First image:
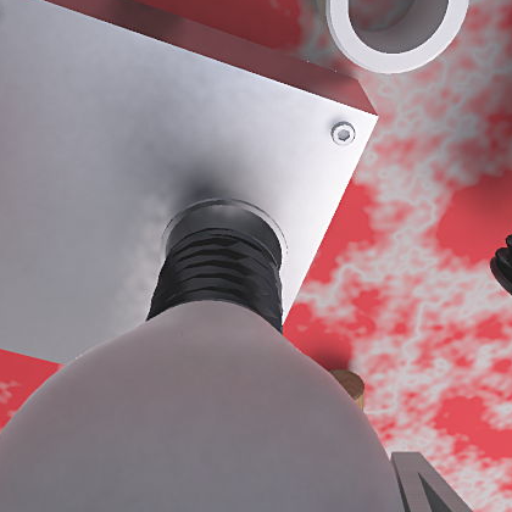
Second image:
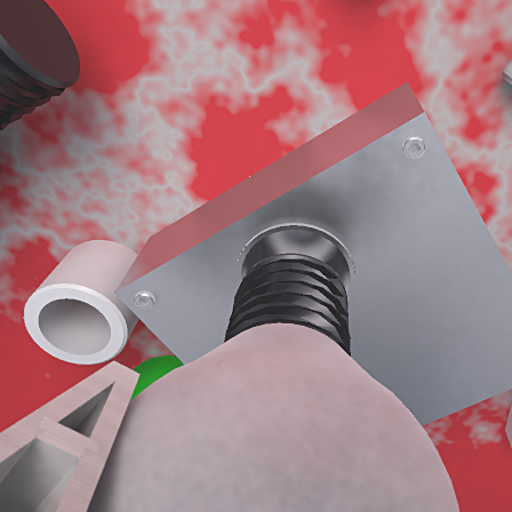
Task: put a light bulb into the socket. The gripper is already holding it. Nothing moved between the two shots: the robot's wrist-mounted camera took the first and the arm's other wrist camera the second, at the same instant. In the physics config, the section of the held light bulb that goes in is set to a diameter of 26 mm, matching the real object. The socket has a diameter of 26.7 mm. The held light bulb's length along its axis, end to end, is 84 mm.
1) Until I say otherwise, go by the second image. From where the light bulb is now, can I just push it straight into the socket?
Yes. It's lined up and straight, so push it straight in.
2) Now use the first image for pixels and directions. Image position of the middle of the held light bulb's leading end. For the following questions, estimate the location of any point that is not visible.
(221, 276)
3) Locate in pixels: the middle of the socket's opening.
(223, 257)
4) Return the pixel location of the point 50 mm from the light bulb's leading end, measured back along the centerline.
(197, 482)
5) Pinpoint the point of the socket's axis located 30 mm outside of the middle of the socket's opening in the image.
(213, 345)
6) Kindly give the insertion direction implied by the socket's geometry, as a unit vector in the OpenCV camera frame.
[0.00, -0.47, 0.88]
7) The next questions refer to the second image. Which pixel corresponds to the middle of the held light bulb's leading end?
(292, 298)
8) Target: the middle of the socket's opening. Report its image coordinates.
(295, 278)
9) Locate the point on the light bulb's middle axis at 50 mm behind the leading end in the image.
(270, 494)
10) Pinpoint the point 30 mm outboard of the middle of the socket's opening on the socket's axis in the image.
(286, 362)
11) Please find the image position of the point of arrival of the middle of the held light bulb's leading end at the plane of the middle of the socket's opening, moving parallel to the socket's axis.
(295, 278)
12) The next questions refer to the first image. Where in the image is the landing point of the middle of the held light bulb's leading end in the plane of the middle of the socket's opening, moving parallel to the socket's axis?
(223, 256)
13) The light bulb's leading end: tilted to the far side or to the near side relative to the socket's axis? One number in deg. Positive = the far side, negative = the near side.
0
